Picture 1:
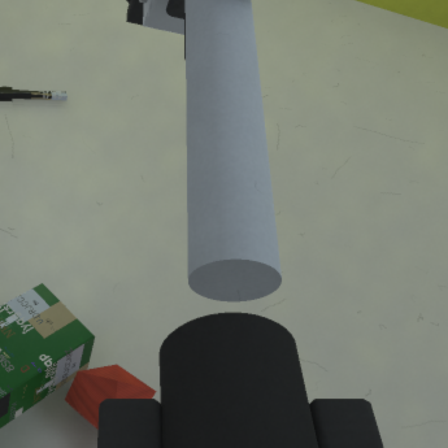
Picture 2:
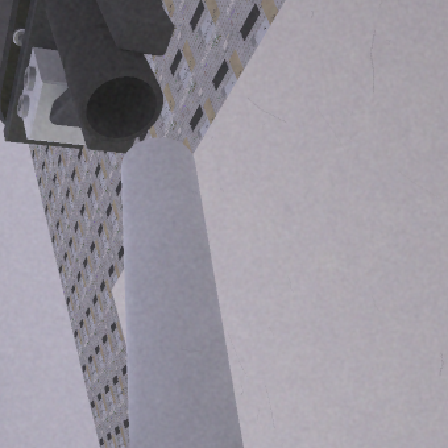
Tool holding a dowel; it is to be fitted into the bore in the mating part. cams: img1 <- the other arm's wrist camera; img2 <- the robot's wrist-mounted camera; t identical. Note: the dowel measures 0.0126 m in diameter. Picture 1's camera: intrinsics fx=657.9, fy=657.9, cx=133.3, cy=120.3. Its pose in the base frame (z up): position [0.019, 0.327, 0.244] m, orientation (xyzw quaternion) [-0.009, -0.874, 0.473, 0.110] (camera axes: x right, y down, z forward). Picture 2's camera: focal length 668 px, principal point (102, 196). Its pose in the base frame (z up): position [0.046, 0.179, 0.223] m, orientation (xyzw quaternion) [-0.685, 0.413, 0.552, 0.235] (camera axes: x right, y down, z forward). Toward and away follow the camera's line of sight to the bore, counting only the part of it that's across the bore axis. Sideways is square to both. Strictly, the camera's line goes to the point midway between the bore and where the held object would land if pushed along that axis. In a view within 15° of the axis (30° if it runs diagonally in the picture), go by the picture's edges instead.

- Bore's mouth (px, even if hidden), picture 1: (227, 350)
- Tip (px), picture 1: (234, 281)
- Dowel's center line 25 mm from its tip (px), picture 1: (226, 137)
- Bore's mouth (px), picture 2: (121, 108)
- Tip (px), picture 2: (158, 167)
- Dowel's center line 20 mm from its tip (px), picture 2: (166, 250)
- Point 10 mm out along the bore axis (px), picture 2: (134, 140)
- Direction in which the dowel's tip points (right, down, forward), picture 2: [0.00, -0.65, 0.76]
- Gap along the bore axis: 13.2 mm
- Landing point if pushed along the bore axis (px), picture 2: (139, 124)
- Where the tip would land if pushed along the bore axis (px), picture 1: (247, 371)

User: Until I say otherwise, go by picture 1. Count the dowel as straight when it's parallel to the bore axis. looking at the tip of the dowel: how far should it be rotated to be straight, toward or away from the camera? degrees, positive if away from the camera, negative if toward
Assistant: -11°

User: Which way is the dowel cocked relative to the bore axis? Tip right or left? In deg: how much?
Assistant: 4° left

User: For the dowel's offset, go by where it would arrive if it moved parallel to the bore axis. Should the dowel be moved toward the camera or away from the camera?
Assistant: toward the camera

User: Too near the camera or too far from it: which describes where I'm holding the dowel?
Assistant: Too far from it.

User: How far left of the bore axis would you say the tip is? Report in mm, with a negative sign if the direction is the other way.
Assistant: -2.1

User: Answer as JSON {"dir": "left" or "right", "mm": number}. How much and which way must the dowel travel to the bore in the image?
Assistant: {"dir": "left", "mm": 2.1}

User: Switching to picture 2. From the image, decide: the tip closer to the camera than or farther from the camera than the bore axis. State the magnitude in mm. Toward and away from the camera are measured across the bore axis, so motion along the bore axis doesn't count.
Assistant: 4.9 mm farther

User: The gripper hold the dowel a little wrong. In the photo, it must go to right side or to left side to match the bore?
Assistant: Left side

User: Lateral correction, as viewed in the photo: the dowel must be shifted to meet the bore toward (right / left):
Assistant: Left
